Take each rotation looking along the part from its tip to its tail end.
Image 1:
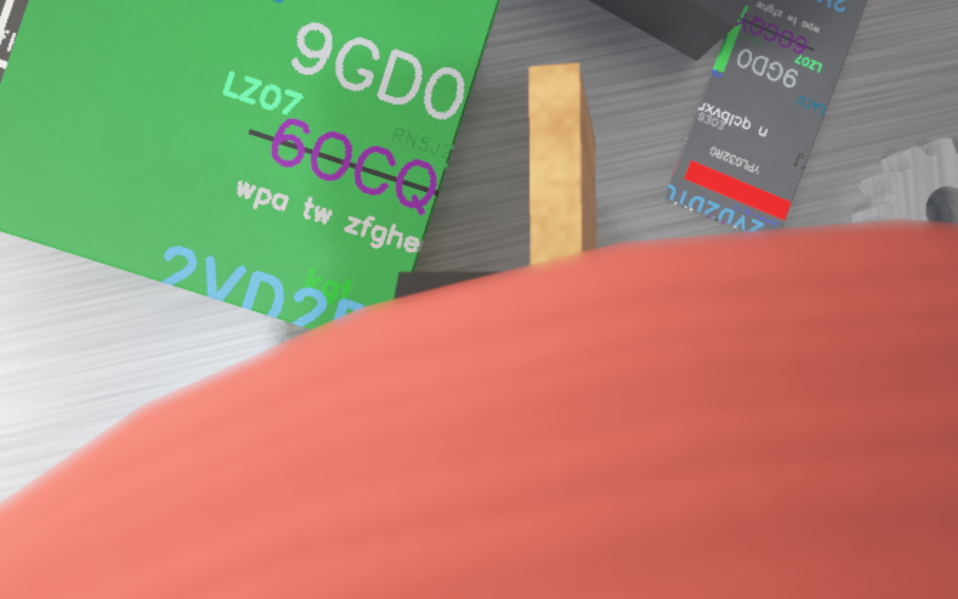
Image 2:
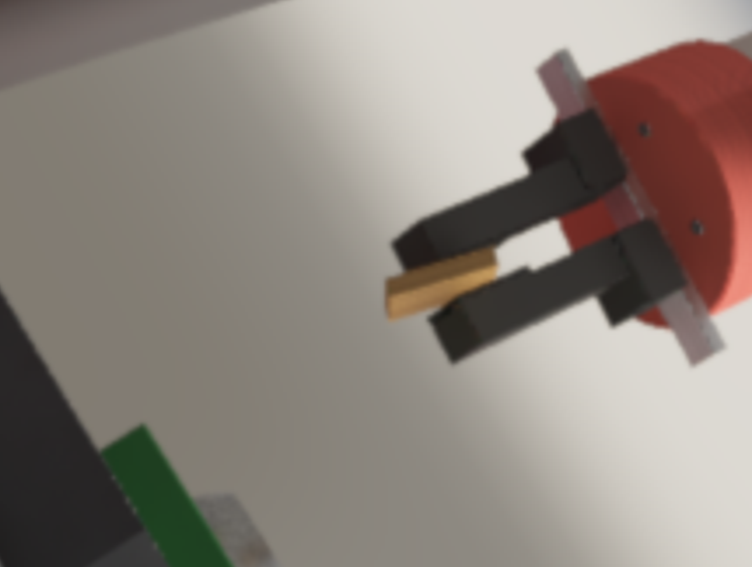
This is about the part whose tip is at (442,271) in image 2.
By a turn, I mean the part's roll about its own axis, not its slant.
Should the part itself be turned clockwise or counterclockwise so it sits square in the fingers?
counterclockwise
